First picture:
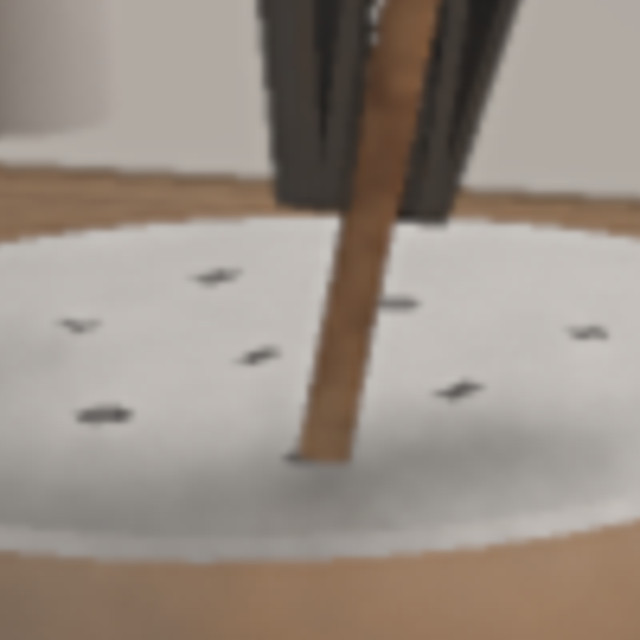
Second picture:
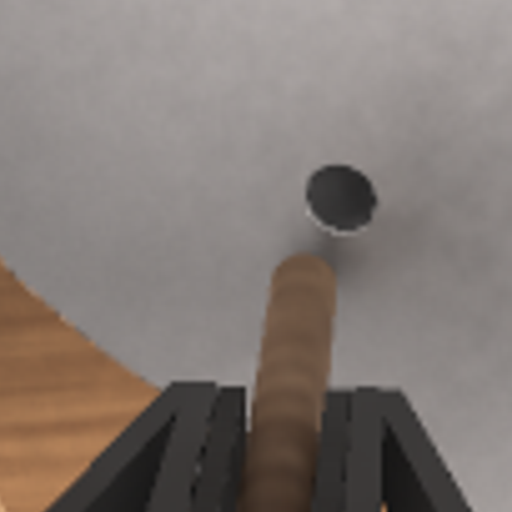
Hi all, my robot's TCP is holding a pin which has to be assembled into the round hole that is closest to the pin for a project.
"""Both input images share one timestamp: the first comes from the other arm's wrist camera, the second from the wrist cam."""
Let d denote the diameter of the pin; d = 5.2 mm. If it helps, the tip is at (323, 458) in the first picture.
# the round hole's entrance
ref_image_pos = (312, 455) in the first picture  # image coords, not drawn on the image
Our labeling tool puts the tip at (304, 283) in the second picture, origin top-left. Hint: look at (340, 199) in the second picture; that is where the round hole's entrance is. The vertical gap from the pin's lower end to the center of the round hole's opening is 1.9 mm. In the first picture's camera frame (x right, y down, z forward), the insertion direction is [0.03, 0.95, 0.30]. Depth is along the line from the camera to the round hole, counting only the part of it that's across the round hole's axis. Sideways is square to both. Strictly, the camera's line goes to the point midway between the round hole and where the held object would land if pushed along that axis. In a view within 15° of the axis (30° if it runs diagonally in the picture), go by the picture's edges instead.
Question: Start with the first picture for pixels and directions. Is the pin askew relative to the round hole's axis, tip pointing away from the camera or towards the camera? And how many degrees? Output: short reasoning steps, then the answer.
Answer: If it were straight, the pin would be seen about 72° from end-on
It's seen about 79° from end-on
Its tail end leans 79 - 72 = 7° away from the camera, so its tip points towards the camera
Answer: 7° towards
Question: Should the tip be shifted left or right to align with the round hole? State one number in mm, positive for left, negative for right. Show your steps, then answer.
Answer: Tip at (323, 458), round hole at (312, 455)
Gap along the axis ≈ 1.9 mm
Pushed straight in, it lands at (323, 477)
Its miss has a component of 10.8 px right
Scale that way ≈ 10.44 px/mm
Offset = 10.8 / 10.44 = 1.0 mm
Answer: 1.0
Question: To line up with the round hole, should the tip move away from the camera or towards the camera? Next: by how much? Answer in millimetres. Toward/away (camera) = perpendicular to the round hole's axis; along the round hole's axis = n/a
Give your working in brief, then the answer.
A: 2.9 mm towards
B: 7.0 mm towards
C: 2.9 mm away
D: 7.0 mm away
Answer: The first picture: tip at (323, 458), round hole at (312, 455)
The second picture: tip at (304, 283), round hole at (340, 199)
Let g be the gap along the axis, d the offset away from the first picture's camera, and s the offset to the right in the first picture
s ≈ 1.0 mm
In the first picture it looks -0.3 mm out along the axis: 0.95 g + 0.3 d = -0.3
In the second picture it looks 7.0 mm out along the axis: 0.49 g - 0.87 d - 0.03 s = 7.0
Solving: g = 1.9 mm, d = -7.0 mm
Answer: D
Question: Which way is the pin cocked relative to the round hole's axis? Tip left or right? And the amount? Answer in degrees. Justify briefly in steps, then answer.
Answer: Tip at (323, 458)
30 mm back along its center line: (381, 145)
If it were straight, that would be at (314, 145)
The difference has a component of 67.5 px right
At about 10.88 px/mm, that's 67.5 / 10.88 = 6.2 mm
Its tail end leans asin(6.2 / 30) = 12° that way, so its tip points left
Answer: 12° left
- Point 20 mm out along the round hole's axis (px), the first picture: (306, 254)
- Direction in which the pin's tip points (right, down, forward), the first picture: [-0.18, 0.97, 0.18]
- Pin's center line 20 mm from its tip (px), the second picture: (287, 419)
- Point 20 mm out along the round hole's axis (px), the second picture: (260, 319)
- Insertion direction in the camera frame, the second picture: [0.24, -0.32, 0.91]
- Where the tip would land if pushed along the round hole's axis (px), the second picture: (311, 273)
